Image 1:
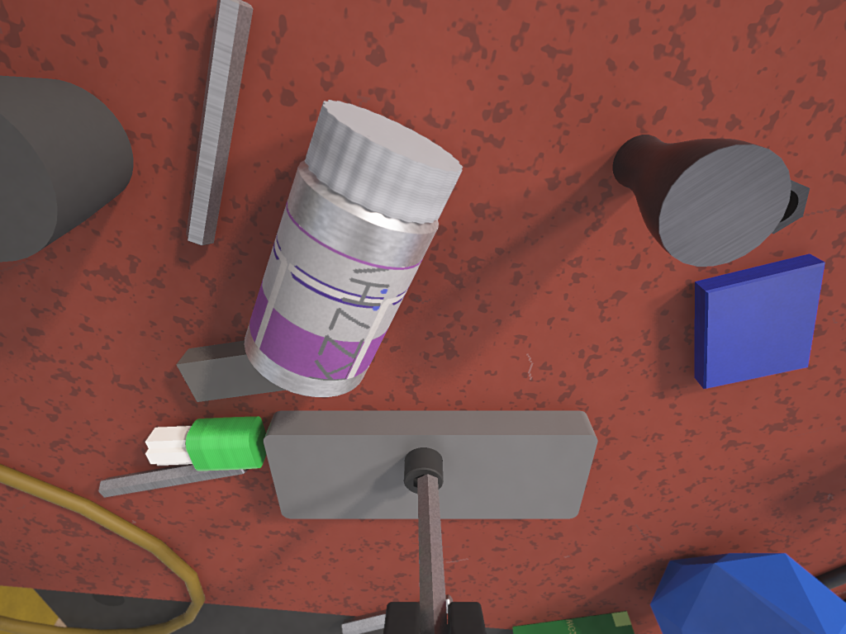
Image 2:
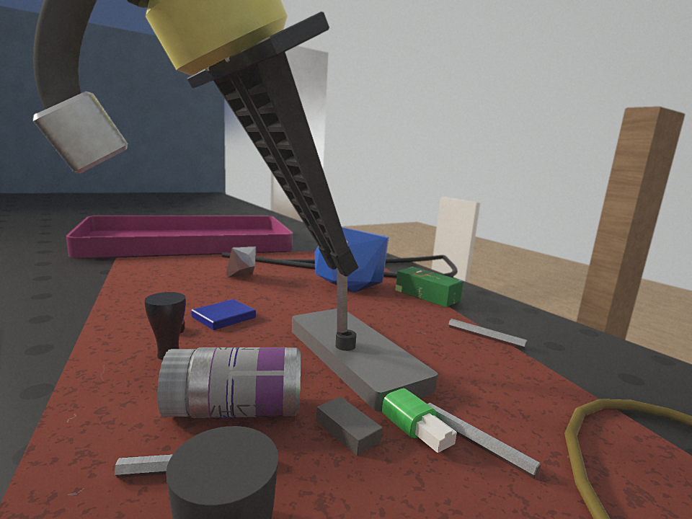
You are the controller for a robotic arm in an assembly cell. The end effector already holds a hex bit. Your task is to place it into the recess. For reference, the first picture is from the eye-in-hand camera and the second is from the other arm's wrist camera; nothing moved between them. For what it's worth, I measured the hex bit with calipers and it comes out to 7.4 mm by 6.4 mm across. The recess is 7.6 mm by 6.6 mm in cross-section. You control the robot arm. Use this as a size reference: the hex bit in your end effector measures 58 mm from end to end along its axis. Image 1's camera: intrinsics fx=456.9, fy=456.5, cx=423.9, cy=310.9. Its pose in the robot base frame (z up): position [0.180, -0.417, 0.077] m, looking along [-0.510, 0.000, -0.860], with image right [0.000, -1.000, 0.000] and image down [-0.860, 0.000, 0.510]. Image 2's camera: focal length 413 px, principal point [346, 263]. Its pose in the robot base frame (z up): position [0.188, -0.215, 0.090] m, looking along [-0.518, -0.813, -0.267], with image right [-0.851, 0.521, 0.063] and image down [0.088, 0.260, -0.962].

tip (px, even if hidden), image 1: [427, 481]
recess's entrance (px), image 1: [423, 482]
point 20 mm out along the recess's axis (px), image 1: [423, 540]
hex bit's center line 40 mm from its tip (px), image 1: [433, 611]
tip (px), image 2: [342, 331]
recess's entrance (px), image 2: [346, 333]
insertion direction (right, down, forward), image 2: [-0.06, 0.96, 0.27]
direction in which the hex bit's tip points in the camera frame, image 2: [-0.01, 0.96, 0.27]
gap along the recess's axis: 2 mm
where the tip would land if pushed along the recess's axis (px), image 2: [341, 333]
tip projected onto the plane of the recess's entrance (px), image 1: [427, 477]

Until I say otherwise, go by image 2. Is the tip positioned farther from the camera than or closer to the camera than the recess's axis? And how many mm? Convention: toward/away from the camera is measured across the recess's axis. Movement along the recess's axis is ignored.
0 mm

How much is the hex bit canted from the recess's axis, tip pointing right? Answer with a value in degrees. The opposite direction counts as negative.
+3

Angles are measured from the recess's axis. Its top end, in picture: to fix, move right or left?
right

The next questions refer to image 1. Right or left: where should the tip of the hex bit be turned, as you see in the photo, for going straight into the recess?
right

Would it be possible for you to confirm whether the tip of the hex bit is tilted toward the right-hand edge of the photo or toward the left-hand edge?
It is tilted toward the left-hand edge.
